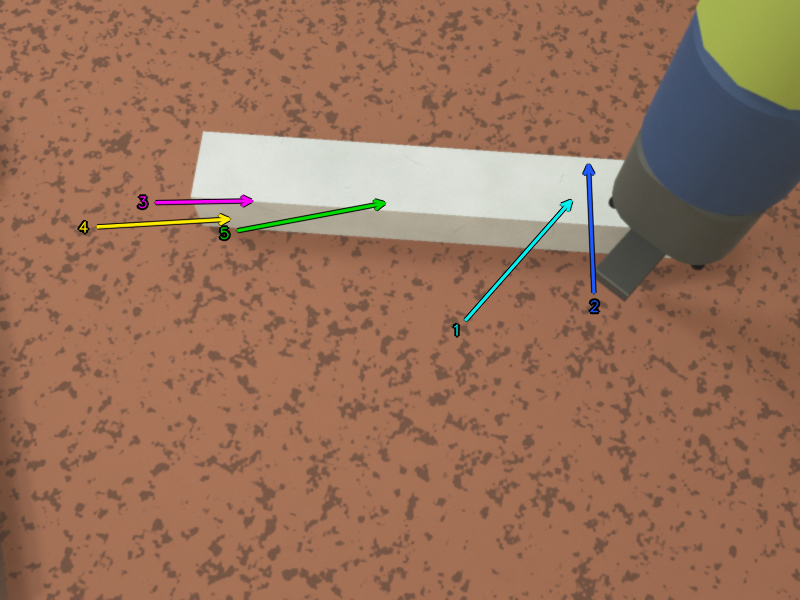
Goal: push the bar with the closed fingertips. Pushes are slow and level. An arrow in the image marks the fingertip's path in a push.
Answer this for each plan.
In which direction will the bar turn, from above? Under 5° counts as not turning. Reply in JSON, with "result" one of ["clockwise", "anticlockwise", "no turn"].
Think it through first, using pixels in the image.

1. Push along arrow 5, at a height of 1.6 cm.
Center of mass: [440, 195]
Path: [238, 230] to [383, 203]
The line of the push goes through the center of mass.
The fingertip meets that side 73° from head-on, so it slides along it, and the force ends up left of the center of mass.
That turns it clockwise.
Answer: {"result": "clockwise"}
